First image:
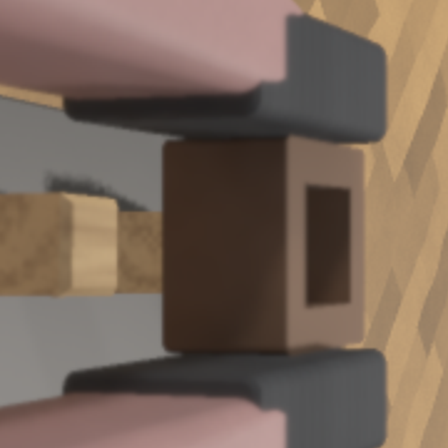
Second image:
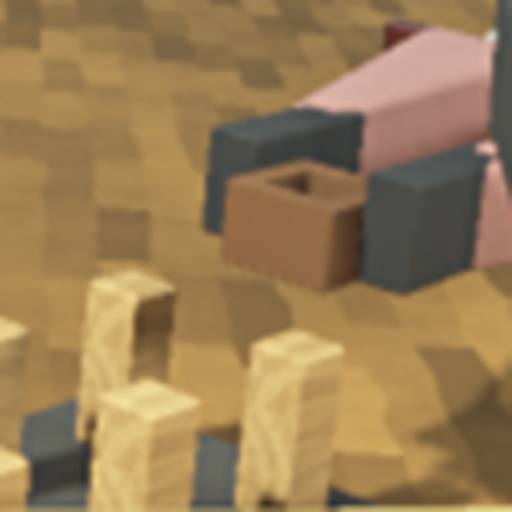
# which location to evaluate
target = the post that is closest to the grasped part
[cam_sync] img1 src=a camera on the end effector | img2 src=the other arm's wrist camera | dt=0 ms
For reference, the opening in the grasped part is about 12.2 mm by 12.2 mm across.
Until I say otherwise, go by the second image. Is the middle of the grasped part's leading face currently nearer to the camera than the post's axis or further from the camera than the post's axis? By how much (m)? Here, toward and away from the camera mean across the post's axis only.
0.0001 m further

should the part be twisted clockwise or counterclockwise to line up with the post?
clockwise
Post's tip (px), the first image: (95, 246)
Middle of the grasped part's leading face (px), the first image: (209, 246)
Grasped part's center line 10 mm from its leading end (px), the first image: (298, 246)
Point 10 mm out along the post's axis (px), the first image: (179, 246)
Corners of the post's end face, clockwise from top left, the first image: (73, 202), (117, 207), (116, 287), (72, 287)
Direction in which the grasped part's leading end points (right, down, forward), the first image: [-0.96, 0.00, 0.29]
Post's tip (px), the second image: (299, 343)
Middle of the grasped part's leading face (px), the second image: (308, 264)
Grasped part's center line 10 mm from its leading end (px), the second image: (315, 204)
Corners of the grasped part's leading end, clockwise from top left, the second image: (217, 259), (294, 235), (398, 268), (323, 295)
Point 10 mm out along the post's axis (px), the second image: (305, 284)
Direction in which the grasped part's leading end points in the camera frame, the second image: [-0.09, 0.98, 0.18]
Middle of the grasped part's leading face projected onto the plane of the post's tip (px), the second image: (299, 342)
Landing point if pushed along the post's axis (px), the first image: (95, 246)
